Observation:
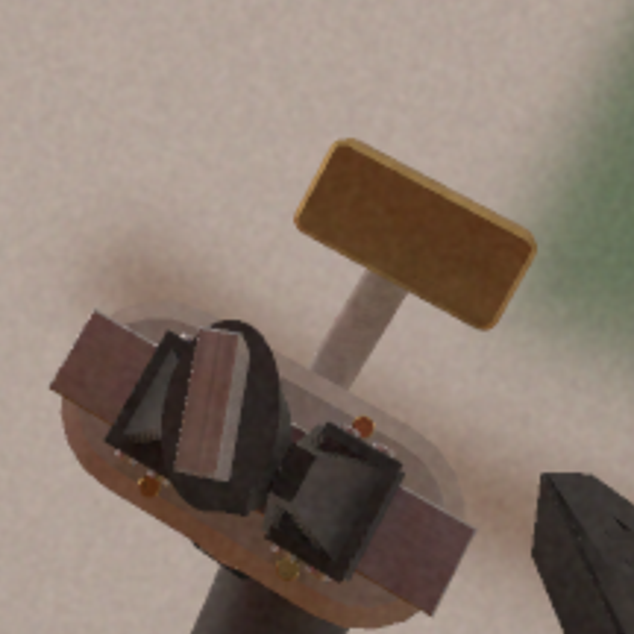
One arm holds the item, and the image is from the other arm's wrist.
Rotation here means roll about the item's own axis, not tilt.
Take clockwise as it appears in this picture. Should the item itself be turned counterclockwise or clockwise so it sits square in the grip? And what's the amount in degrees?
Clockwise, 20°
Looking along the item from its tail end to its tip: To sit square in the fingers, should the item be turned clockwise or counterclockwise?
Counterclockwise
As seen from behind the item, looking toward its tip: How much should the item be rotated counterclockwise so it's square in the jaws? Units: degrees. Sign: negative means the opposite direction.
20
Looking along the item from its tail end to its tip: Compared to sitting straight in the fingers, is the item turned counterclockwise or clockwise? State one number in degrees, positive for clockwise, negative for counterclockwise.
20
